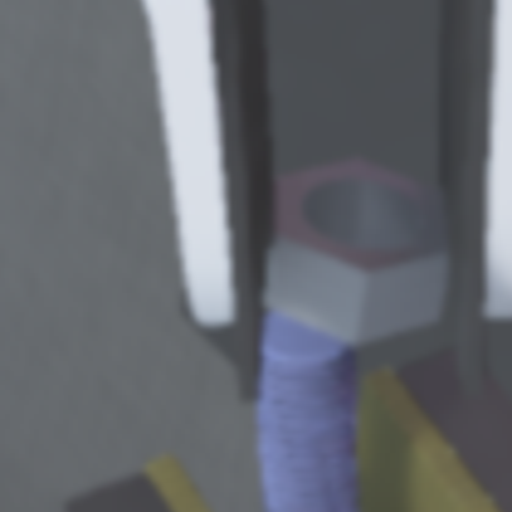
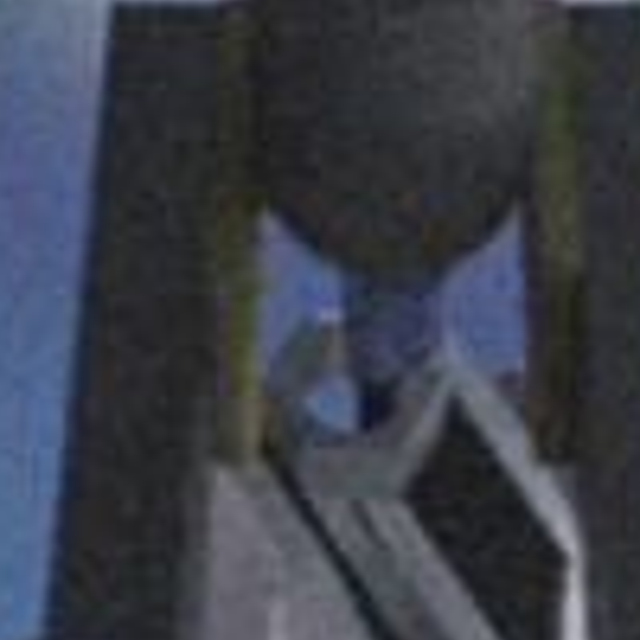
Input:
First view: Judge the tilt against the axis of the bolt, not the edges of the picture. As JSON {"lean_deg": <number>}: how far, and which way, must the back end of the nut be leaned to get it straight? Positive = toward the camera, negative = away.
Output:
{"lean_deg": -4}
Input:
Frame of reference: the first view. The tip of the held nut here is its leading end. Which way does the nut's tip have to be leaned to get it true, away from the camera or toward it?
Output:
Toward
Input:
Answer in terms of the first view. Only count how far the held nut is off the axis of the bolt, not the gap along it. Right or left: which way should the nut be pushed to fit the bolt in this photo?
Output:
It should be pushed to the left.
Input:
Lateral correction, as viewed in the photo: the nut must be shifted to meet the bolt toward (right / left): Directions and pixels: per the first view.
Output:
Left
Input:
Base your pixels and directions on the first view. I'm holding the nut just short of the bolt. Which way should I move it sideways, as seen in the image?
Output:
Left.
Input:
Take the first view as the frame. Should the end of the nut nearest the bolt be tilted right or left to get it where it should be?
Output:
right
